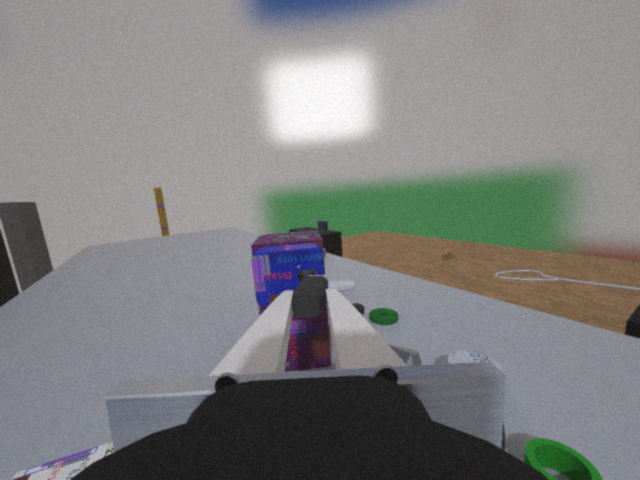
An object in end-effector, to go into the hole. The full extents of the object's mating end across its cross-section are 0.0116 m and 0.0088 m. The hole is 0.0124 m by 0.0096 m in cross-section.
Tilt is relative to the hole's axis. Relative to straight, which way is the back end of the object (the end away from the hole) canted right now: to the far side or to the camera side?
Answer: Camera side
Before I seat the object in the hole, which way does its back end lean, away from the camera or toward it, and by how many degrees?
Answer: Toward the camera, by 6 degrees.
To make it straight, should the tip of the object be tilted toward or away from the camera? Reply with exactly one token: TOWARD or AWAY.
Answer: TOWARD
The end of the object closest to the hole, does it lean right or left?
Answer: It leans right.
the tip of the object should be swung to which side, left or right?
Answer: left
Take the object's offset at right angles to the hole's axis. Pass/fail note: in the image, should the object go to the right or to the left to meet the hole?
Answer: To the left
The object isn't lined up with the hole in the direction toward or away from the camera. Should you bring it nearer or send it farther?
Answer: Nearer
